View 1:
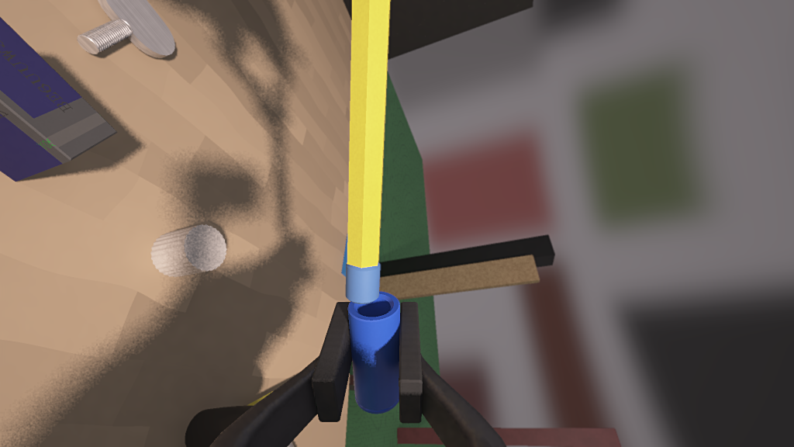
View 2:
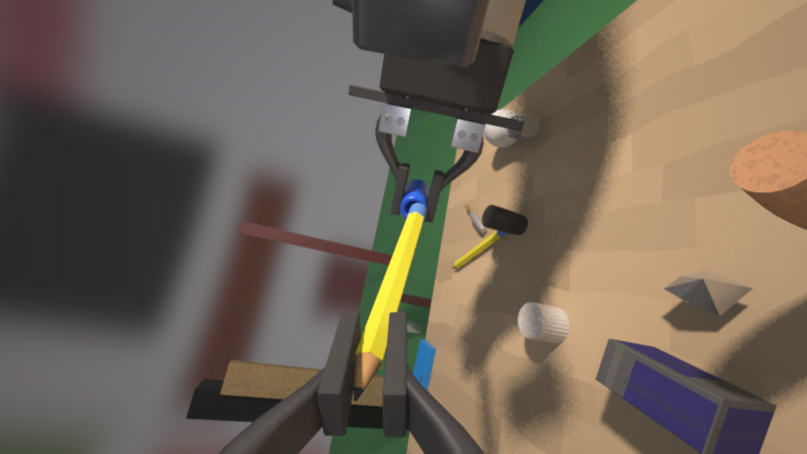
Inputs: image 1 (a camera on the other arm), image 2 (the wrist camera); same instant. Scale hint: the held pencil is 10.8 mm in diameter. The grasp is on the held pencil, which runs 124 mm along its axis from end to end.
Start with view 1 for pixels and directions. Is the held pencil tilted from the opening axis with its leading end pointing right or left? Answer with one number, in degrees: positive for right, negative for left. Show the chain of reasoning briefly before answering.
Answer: Leading end at (362, 297)
50 mm back along its center line: (367, 138)
If it were straight, that would be at (352, 138)
The difference has a component of 15.1 px right
At about 3.6 px/mm, that's 15.1 / 3.6 = 4.2 mm
Its tail end leans asin(4.2 / 50) = 5° that way, so its leading end points left
Answer: -5
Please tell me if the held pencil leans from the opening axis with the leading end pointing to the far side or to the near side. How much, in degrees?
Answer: near side, 5 deg
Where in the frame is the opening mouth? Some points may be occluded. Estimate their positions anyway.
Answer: (373, 304)
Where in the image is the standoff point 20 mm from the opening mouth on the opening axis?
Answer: (371, 250)
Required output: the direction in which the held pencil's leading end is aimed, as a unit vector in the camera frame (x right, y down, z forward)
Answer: [-0.06, 0.97, 0.22]
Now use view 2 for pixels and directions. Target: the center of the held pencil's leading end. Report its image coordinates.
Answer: (418, 209)
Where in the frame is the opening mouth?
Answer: (413, 209)
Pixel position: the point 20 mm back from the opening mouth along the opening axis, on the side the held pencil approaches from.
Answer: (410, 222)
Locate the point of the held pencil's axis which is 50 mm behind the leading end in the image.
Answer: (403, 255)
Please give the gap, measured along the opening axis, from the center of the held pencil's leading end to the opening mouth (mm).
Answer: 4.5 mm
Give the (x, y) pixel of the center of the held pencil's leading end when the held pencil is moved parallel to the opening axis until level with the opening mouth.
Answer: (419, 207)
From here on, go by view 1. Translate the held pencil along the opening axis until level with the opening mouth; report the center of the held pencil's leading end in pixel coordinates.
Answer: (362, 309)
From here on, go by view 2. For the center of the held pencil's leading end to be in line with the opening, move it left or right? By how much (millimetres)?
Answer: left, 3.5 mm
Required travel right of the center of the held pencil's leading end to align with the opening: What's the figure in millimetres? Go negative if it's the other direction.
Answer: -3.5
